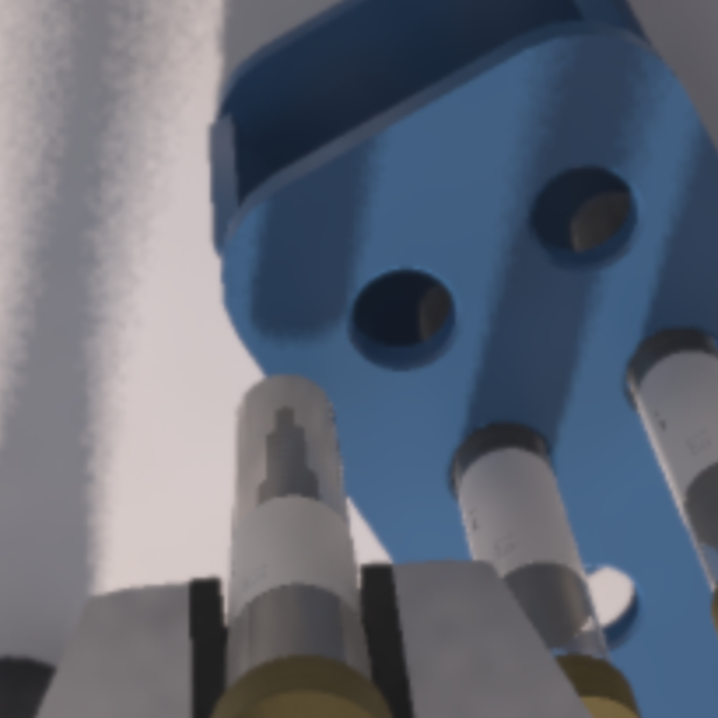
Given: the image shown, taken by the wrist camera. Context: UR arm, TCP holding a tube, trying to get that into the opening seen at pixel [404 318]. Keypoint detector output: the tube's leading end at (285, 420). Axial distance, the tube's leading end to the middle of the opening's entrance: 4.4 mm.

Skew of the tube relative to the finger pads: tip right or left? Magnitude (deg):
Right, 0.9°
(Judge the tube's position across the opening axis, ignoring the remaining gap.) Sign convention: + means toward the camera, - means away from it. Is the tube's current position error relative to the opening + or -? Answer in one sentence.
The error is -.
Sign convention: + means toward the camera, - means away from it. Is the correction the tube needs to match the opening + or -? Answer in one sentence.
The correction is +.
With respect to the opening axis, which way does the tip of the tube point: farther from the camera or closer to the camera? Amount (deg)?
Farther, 14.0°
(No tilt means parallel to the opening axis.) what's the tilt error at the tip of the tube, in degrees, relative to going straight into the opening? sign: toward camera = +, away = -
-14.0°
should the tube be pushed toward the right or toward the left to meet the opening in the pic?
toward the right
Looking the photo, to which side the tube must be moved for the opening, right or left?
Right
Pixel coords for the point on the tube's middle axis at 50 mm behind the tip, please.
(294, 595)
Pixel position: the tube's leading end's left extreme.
(240, 427)
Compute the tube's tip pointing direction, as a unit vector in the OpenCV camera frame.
[-0.07, -0.20, 0.98]
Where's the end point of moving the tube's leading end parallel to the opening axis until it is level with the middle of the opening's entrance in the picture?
(283, 398)
